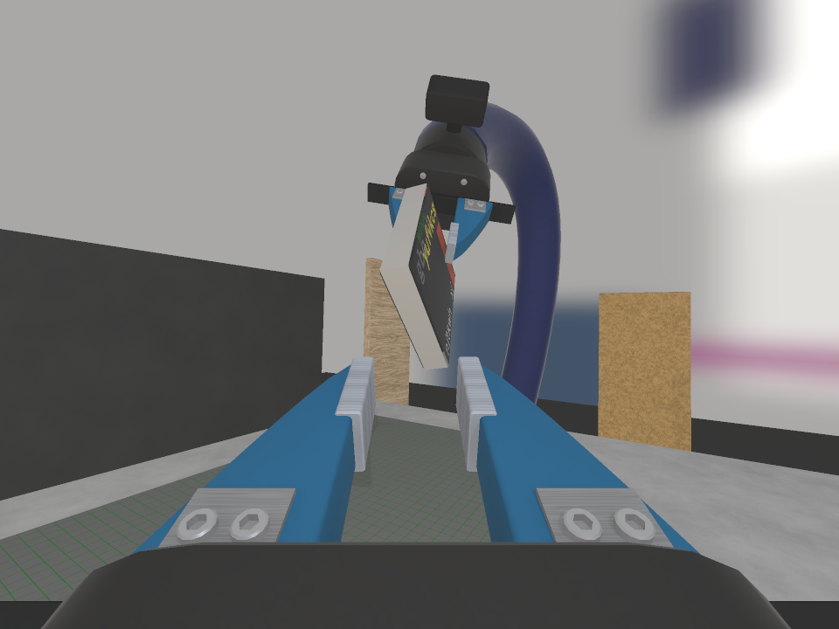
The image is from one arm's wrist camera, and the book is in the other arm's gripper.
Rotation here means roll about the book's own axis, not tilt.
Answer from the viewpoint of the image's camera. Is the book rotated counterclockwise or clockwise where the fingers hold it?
Counterclockwise
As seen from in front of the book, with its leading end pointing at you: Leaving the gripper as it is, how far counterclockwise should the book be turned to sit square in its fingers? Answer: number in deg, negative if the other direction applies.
-23
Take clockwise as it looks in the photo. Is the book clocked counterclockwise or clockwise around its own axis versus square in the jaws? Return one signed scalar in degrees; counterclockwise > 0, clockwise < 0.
+23
